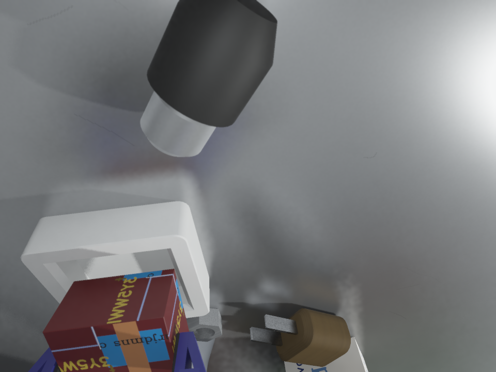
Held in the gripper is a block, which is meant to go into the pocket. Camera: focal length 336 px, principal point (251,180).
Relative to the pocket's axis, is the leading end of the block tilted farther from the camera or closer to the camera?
farther

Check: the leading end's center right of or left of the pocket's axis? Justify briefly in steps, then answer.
Leading end at (136,312), pocket at (127,289)
Gap along the axis ≈ 6.9 mm
Pushed straight in, it lands at (139,293)
Its miss has a component of 12.6 px right
Scale that way ≈ 3.03 px/mm
Offset = 12.6 / 3.03 = 4.2 mm
Answer: right

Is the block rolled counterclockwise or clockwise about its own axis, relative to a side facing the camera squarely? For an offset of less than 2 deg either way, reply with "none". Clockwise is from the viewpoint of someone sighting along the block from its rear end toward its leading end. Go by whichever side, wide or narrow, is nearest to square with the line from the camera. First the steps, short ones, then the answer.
Across its leading end, its midline runs from (88,318) to (183,306)
Square to the camera, that would run from (87,301) to (182,322)
So it's rolled about 27° counterclockwise
Answer: counterclockwise

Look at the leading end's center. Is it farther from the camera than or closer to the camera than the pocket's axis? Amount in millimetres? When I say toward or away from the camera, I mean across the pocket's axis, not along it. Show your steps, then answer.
Leading end at (136,312), pocket at (127,289)
Gap along the axis ≈ 6.9 mm
Pushed straight in, it lands at (139,293)
Its miss has a component of 2.9 px farther from the camera
Scale that way ≈ 1.57 px/mm
Offset = 2.9 / 1.57 = 1.8 mm
Answer: farther, 1.8 mm

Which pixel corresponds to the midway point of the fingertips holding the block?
(125,342)

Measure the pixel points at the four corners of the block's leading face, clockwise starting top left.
(74,280), (174,268), (191,340), (101,352)

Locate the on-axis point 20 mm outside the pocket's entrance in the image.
(115,350)

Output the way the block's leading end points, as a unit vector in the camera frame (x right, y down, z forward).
[-0.07, -0.39, 0.92]
